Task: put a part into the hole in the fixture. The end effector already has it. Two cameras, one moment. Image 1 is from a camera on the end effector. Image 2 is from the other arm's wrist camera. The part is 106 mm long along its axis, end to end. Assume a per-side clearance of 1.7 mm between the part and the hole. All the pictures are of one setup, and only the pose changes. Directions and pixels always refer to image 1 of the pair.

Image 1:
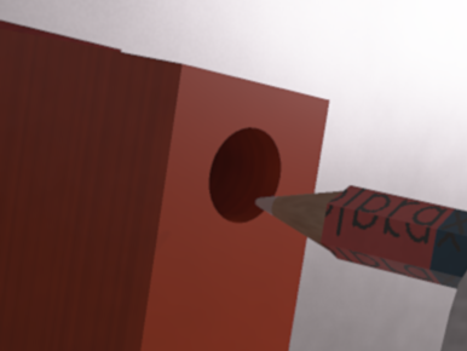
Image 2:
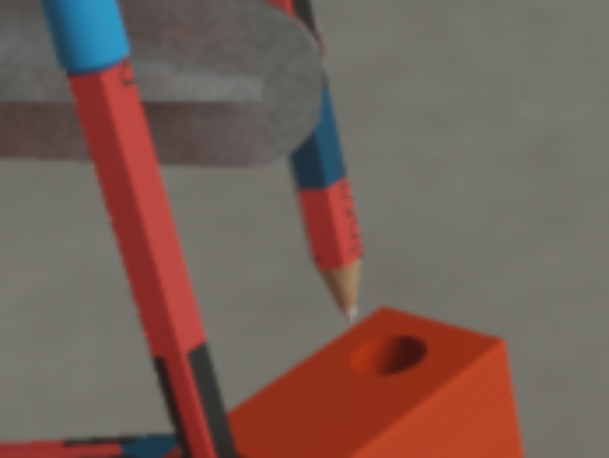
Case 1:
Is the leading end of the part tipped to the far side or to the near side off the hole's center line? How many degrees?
0°
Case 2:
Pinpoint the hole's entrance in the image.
x=247, y=175
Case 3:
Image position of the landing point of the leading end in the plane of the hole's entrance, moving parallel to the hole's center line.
x=215, y=191

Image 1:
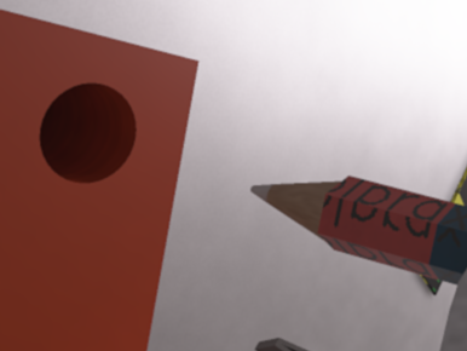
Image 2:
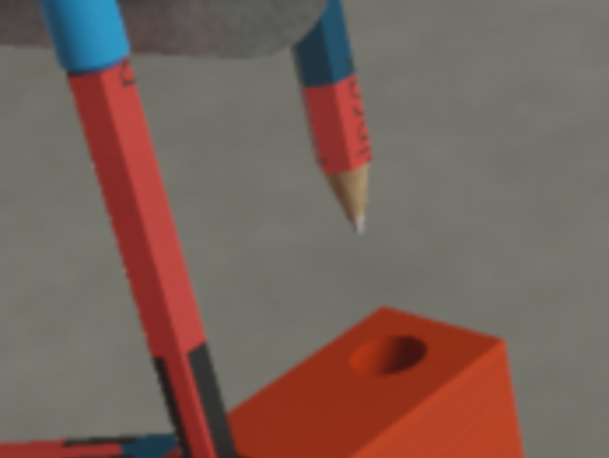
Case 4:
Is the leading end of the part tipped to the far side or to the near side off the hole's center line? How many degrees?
0°
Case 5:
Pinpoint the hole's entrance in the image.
x=91, y=133
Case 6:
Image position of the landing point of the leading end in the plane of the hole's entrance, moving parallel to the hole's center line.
x=94, y=145

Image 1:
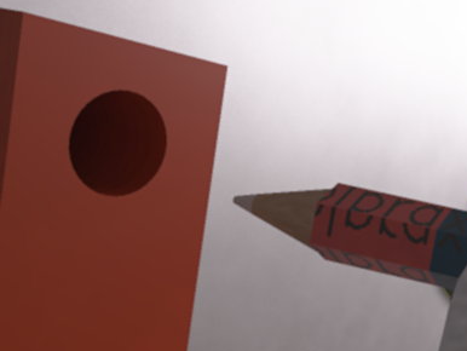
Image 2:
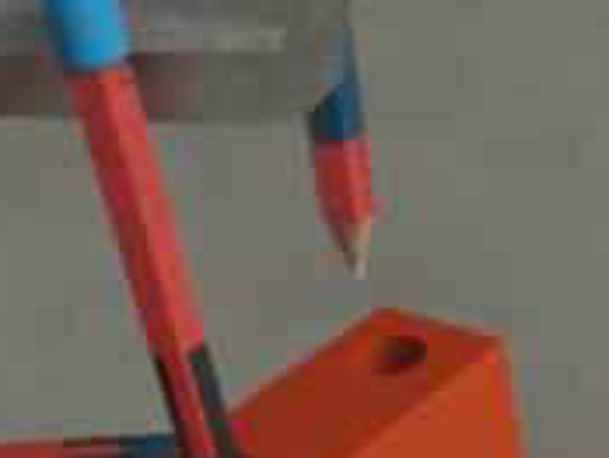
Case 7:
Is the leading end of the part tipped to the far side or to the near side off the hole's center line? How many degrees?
near side, 6°
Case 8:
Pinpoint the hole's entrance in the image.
x=121, y=143
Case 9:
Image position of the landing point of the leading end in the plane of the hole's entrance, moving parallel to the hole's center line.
x=122, y=174

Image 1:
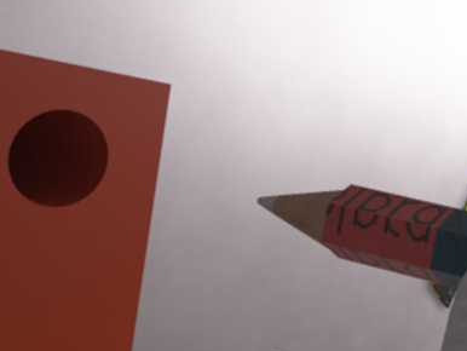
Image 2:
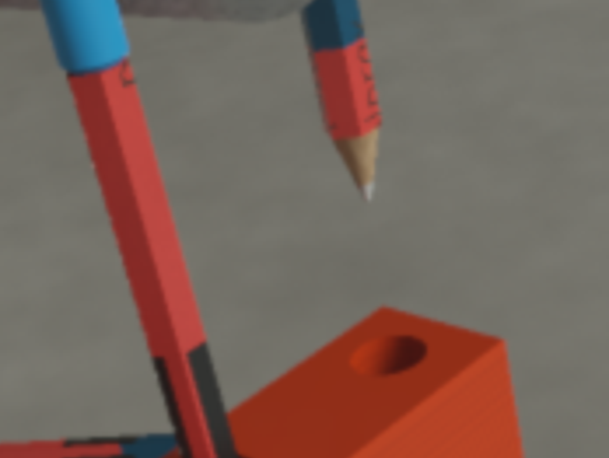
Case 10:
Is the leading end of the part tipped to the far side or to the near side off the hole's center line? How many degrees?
0°
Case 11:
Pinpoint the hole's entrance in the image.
x=61, y=158
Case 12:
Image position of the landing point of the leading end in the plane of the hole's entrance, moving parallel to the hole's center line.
x=77, y=156

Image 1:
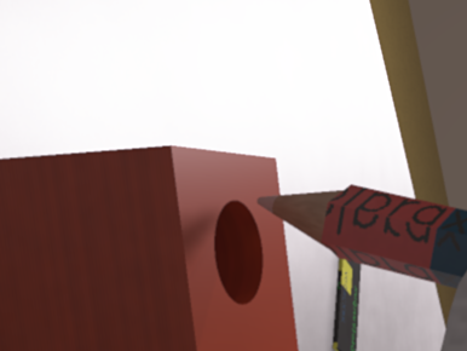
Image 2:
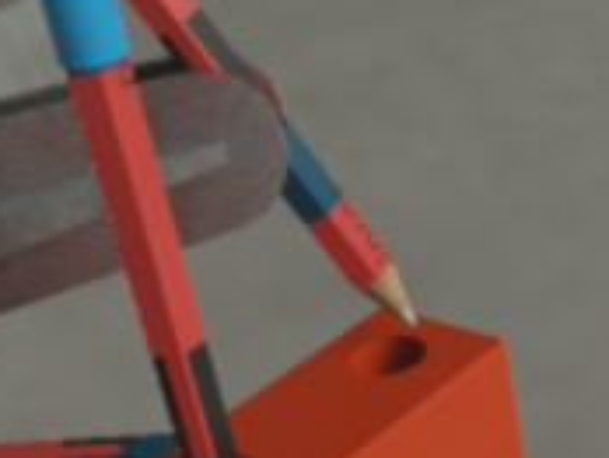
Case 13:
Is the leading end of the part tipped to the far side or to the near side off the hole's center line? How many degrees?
far side, 18°
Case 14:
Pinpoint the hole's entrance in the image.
x=240, y=252
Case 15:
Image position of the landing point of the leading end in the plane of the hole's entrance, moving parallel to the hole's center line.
x=236, y=202

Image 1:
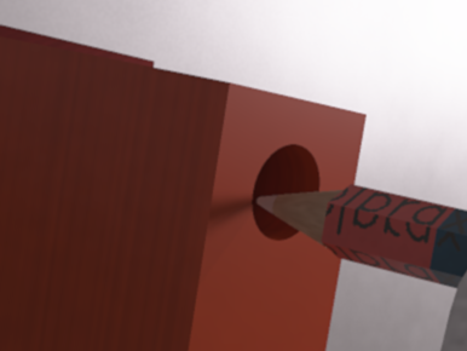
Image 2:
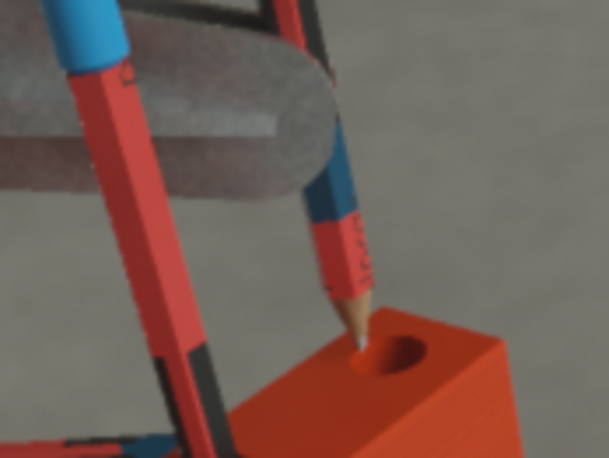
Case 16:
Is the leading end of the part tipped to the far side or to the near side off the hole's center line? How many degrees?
0°
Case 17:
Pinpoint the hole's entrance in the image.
x=288, y=192
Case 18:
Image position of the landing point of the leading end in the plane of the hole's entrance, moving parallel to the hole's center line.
x=258, y=200
